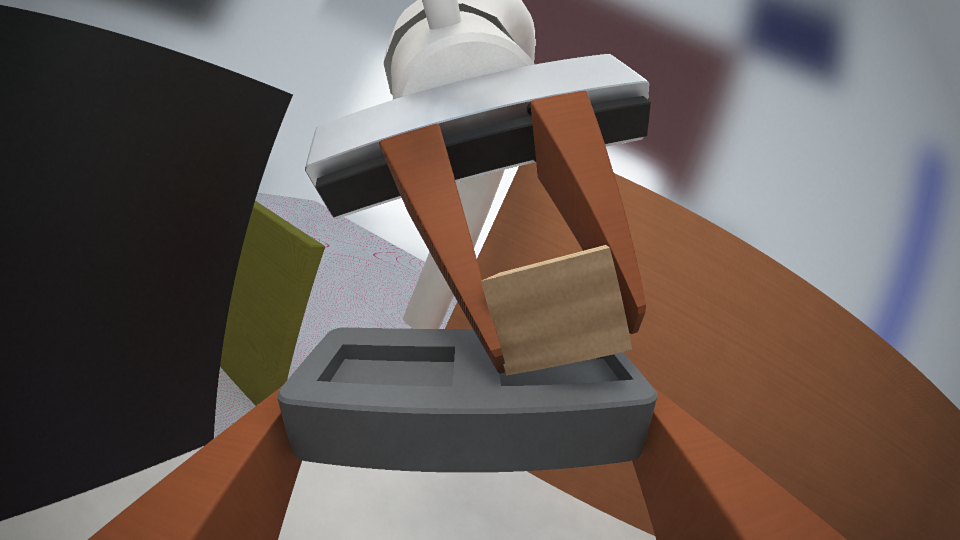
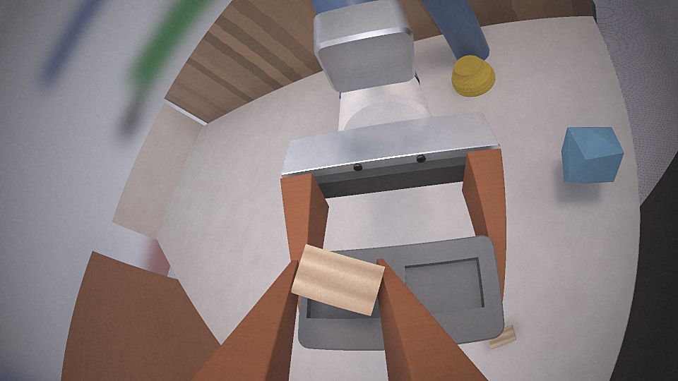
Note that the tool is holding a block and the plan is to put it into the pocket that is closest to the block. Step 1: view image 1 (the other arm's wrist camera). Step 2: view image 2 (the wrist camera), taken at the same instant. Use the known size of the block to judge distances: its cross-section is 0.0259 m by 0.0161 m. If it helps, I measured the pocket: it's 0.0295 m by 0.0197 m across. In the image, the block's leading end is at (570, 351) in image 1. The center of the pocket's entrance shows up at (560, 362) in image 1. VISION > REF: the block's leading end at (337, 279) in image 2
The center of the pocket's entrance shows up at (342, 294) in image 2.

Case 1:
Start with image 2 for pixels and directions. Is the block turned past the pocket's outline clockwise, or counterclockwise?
clockwise

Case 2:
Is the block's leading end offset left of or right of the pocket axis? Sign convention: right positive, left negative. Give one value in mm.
-0.5

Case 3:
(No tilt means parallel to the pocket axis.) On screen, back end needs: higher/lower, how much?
Higher, 12.6°

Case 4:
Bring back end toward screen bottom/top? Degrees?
Toward screen top, 12.6°

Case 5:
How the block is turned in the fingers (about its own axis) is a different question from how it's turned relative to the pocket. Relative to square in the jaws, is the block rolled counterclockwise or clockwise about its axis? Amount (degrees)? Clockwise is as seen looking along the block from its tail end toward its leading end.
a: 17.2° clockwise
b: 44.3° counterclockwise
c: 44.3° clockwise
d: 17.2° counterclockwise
a

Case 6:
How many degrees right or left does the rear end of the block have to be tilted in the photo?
15.0° left.

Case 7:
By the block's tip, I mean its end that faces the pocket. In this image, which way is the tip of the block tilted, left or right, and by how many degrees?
Left, 15.0 degrees

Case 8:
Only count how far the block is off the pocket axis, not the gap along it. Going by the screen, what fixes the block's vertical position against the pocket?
Bring it lower
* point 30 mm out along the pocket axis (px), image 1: (570, 233)
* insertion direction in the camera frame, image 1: [0.00, 0.97, 0.25]
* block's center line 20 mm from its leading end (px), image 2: (337, 280)
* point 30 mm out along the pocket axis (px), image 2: (316, 279)
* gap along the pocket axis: 5.2 mm
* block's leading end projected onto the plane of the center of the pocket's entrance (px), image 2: (341, 282)
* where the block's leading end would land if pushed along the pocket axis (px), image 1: (568, 372)

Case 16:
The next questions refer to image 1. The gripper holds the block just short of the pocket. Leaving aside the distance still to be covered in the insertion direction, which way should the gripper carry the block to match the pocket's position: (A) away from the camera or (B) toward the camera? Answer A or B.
A

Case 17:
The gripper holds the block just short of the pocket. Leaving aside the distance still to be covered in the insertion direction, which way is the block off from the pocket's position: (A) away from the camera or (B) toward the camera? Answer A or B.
B
